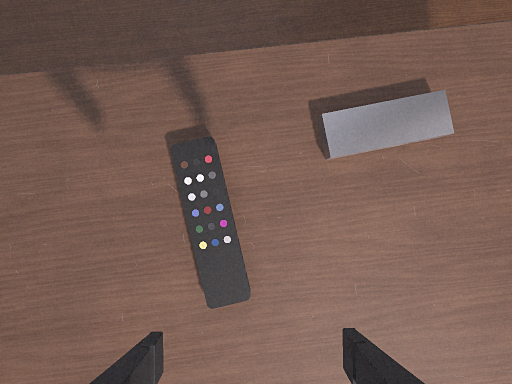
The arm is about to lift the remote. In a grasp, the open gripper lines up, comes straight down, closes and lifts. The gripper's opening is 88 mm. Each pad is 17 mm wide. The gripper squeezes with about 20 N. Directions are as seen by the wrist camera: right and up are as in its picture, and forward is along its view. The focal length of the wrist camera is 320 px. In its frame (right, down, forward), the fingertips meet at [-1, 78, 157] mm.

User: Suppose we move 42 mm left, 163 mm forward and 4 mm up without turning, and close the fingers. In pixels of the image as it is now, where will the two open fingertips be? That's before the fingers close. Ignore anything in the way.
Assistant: [168, 266] and [256, 265]

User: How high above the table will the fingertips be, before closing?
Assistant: 6 mm

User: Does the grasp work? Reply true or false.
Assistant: true
